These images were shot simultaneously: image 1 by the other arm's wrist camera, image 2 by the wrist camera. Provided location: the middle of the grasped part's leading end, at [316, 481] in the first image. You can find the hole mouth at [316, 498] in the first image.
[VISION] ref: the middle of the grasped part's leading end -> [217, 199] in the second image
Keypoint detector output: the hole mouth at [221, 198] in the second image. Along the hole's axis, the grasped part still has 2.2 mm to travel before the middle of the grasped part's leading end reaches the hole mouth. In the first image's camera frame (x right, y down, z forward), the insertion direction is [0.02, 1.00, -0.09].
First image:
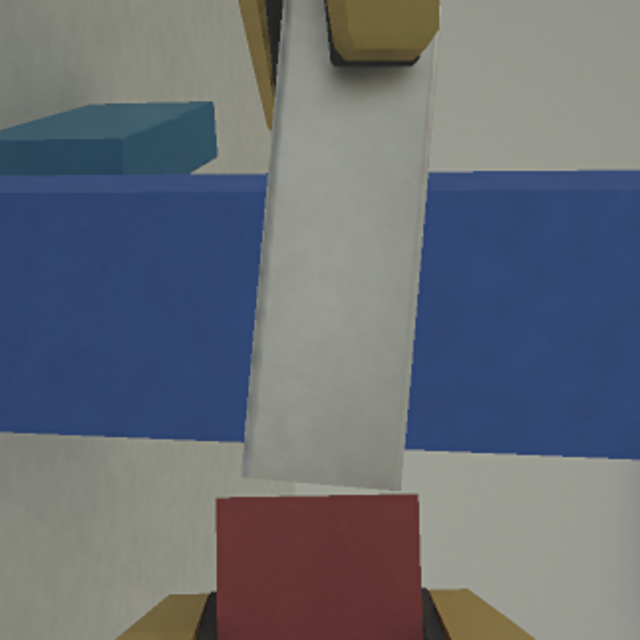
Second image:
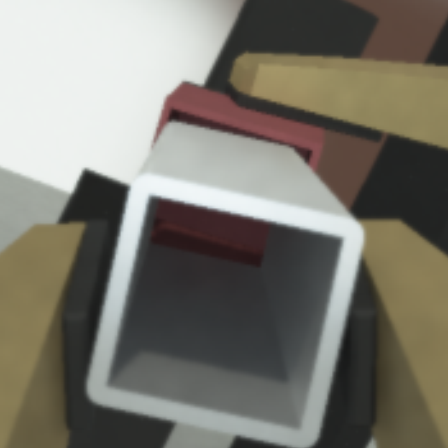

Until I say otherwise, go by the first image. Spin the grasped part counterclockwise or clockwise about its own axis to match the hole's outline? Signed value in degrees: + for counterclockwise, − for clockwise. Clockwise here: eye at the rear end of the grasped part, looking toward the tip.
-4
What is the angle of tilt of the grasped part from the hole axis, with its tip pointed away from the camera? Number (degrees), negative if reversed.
+4
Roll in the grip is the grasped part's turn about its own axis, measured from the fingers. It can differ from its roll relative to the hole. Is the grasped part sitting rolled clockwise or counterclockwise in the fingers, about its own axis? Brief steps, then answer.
Across its tip, its midline runs from [241, 475] to [390, 488]
Square in the fingers, that would run from [243, 476] to [386, 487]
So it's rolled about 13° clockwise
Final answer: clockwise
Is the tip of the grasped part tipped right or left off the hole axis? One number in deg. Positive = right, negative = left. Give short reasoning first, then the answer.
Tip at [316, 481]
50 mm back along its center line: [349, 109]
If it were straight, that would be at [308, 118]
The difference has a component of 39.9 px right
At about 7.36 px/mm, that's 39.9 / 7.36 = 5.4 mm
Its rear end leans asin(5.4 / 50) = 6° that way, so its tip points left
Final answer: -6
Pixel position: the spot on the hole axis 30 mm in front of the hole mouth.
[311, 275]
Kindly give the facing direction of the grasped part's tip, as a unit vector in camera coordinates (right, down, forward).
[-0.09, 1.00, -0.02]
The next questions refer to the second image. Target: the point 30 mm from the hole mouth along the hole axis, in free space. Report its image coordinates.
[200, 246]
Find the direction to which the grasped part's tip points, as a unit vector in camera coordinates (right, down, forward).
[0.01, -0.03, 1.00]
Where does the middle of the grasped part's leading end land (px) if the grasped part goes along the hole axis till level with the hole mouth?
[218, 197]
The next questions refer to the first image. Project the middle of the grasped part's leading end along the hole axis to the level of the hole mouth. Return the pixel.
[316, 498]
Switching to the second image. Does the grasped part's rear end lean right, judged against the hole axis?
yes
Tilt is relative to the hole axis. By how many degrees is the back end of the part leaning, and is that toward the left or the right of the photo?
6°, toward the right.
